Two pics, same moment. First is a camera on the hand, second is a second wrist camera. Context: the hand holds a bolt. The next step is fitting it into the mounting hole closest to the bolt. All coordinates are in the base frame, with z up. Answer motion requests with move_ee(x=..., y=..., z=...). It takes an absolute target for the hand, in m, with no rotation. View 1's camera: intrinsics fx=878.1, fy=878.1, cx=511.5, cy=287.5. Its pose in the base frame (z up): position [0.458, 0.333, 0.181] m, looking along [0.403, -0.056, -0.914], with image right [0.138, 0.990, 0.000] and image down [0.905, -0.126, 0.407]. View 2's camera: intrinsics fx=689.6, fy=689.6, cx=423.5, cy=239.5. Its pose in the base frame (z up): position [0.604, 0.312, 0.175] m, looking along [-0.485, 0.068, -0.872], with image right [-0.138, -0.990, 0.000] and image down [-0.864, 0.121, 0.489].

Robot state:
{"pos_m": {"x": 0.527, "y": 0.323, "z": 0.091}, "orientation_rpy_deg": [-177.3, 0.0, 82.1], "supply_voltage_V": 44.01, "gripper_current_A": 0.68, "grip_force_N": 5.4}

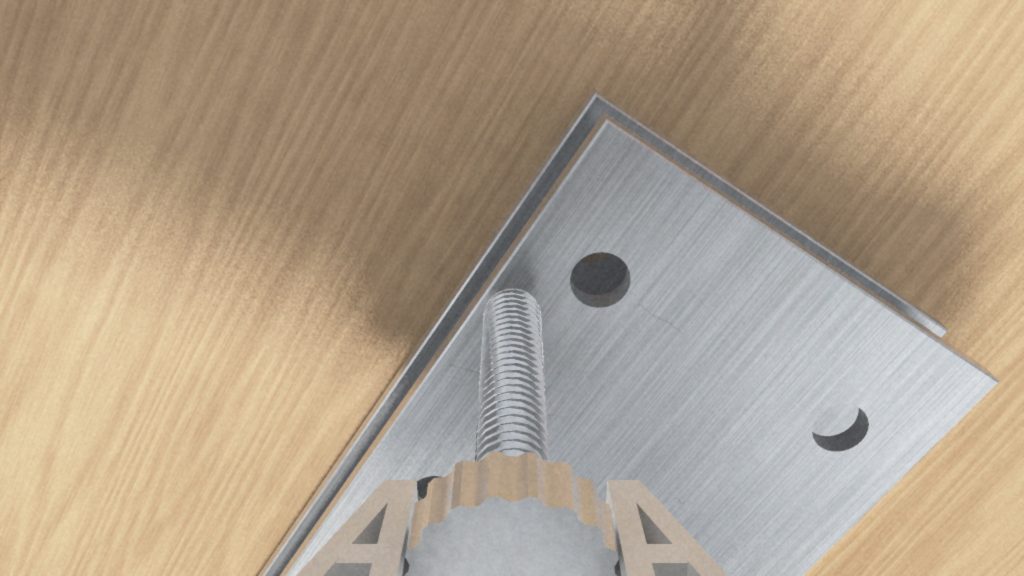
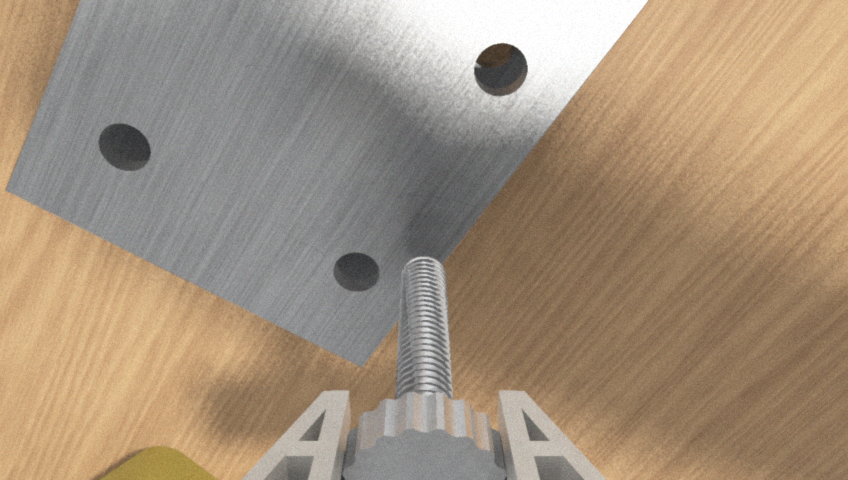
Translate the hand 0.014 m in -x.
move_ee(x=0.513, y=0.323, z=0.091)

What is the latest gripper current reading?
0.68 A
